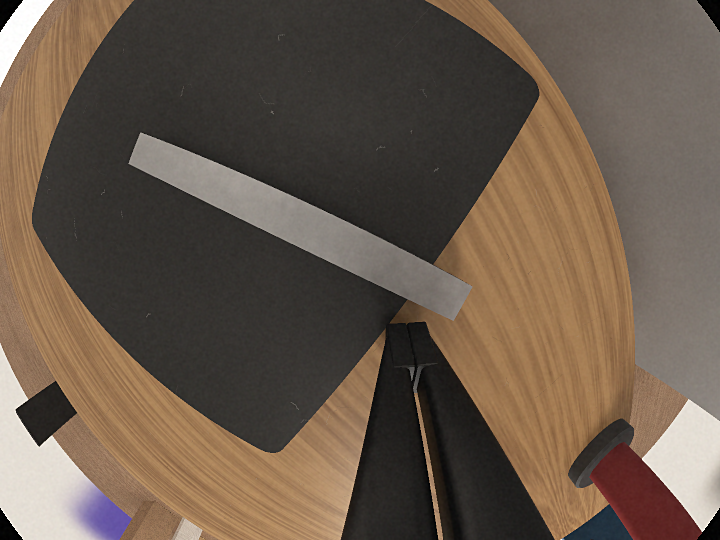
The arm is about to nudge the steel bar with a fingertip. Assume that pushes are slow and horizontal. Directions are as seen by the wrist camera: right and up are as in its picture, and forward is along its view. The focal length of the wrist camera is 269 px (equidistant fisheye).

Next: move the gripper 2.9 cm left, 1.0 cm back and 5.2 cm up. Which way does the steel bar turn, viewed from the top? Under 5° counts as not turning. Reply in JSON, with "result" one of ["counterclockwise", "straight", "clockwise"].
{"result": "counterclockwise"}

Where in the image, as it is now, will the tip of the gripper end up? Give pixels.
[341, 223]

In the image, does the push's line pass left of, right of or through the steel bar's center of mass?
Right of it

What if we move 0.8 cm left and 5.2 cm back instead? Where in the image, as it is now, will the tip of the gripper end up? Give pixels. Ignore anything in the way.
[407, 383]

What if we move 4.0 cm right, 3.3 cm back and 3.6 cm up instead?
[519, 258]

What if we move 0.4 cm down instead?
[404, 345]
